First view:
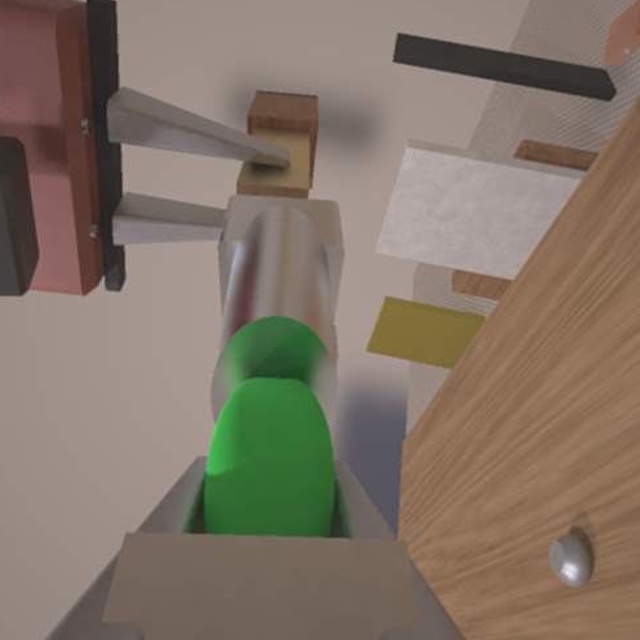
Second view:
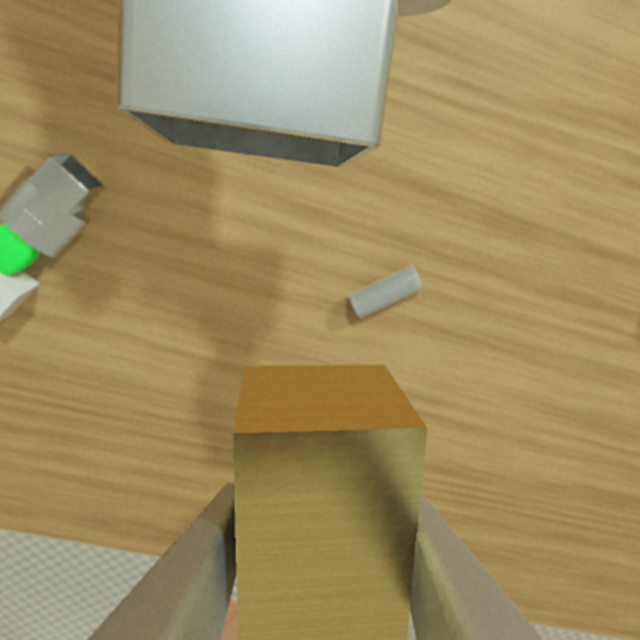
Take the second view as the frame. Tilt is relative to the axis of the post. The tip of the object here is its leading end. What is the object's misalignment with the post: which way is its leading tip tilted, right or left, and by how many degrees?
Left, 5 degrees
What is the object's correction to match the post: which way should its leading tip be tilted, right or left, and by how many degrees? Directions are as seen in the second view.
Right, 5 degrees
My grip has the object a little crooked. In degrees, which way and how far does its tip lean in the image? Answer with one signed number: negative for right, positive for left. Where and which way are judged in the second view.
5°
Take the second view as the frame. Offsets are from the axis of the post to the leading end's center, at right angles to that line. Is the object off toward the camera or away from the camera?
away from the camera
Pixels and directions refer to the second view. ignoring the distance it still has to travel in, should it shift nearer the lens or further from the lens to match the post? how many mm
nearer the lens, 4.1 mm
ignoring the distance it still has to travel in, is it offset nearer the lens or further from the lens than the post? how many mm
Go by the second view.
further from the lens, 4.1 mm
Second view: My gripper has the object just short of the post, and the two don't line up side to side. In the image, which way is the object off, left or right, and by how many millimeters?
Left, 8.9 mm
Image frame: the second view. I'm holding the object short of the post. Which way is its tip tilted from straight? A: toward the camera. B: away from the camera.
A
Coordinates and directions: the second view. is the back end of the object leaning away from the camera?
yes
